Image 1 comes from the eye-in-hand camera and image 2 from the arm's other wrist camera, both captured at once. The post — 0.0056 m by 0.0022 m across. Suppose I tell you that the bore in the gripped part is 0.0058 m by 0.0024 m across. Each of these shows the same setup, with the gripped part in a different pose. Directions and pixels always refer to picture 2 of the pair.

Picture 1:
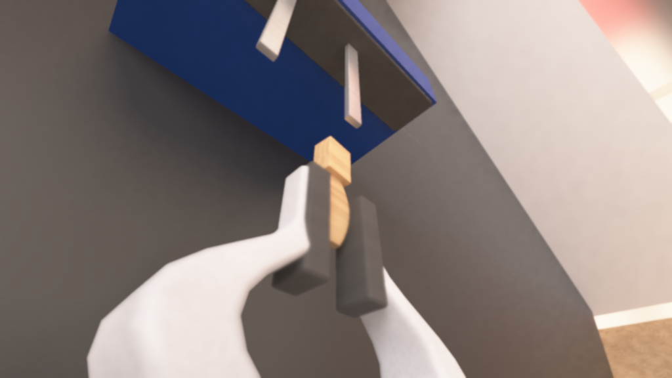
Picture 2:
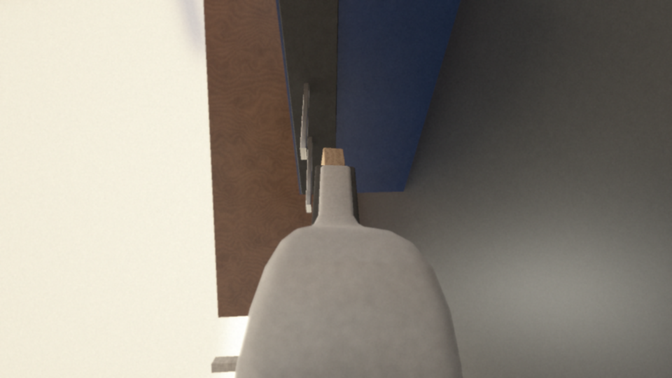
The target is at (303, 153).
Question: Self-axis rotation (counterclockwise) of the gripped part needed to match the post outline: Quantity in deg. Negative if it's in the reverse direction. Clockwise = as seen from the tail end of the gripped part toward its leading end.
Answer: +7
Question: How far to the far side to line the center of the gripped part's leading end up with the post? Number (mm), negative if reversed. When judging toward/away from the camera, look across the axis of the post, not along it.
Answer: +1
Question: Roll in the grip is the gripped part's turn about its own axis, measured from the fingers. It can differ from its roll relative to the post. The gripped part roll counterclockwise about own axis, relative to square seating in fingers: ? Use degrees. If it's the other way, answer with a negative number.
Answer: -4
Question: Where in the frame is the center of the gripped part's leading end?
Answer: (331, 159)

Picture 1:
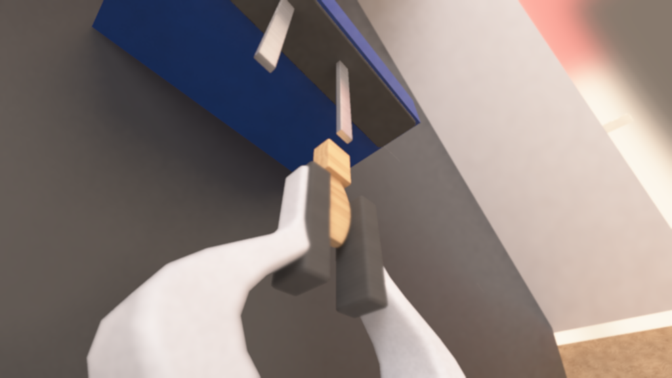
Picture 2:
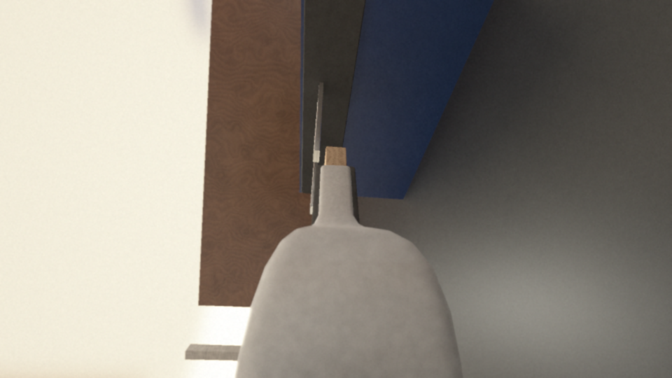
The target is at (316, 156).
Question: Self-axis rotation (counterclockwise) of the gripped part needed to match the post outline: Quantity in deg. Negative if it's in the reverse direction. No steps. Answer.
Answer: 0
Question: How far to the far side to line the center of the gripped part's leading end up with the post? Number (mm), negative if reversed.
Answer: +1
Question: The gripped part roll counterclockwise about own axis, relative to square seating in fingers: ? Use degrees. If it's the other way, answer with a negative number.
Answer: -2
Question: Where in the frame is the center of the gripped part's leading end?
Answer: (334, 157)

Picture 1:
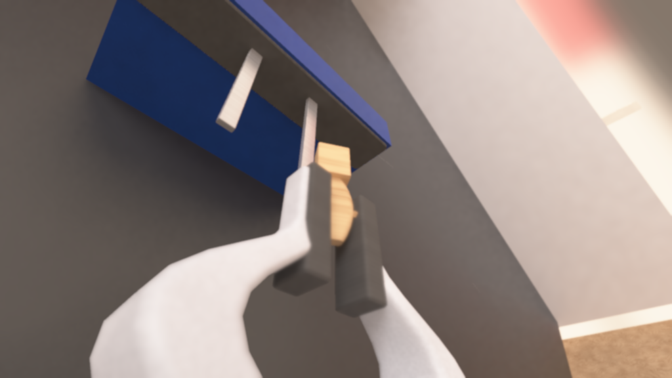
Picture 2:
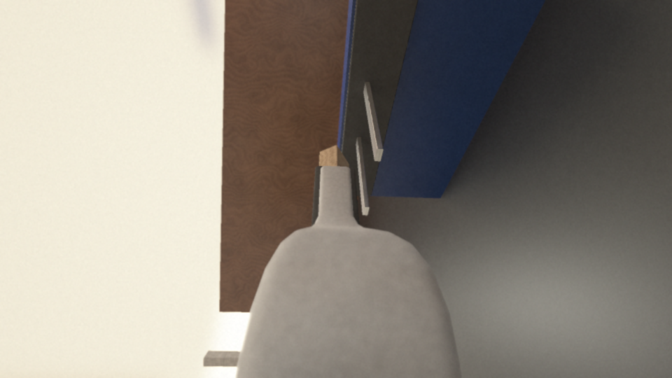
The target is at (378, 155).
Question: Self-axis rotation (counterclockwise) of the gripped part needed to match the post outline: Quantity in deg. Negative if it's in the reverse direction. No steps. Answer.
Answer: -30
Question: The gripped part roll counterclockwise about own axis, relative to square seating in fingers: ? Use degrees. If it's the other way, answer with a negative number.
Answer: +30
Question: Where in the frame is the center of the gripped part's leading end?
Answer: (334, 158)

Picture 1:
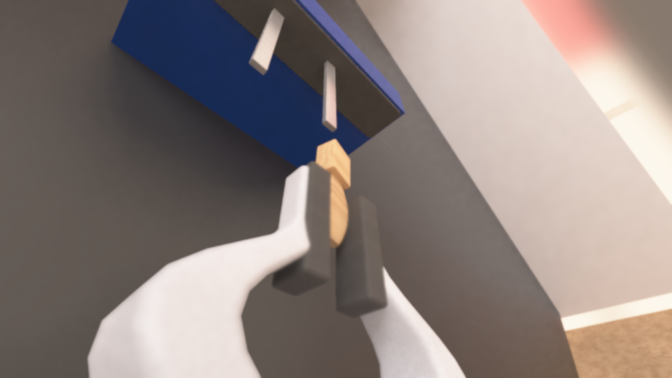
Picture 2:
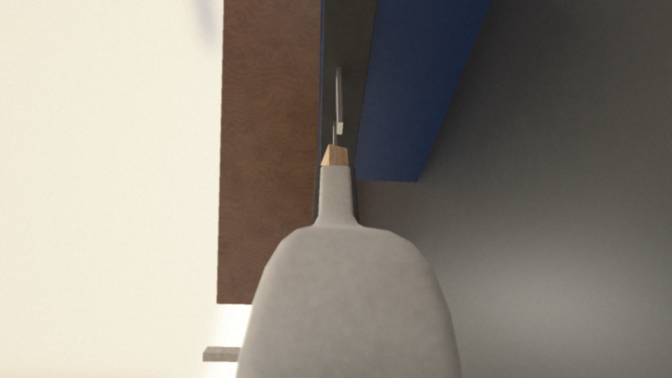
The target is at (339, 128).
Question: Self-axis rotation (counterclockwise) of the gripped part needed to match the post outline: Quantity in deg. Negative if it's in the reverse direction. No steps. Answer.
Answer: +15
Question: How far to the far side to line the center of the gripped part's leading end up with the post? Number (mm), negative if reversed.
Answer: 0
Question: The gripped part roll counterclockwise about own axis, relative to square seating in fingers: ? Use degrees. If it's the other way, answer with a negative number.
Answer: -15
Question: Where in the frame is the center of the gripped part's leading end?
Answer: (333, 156)
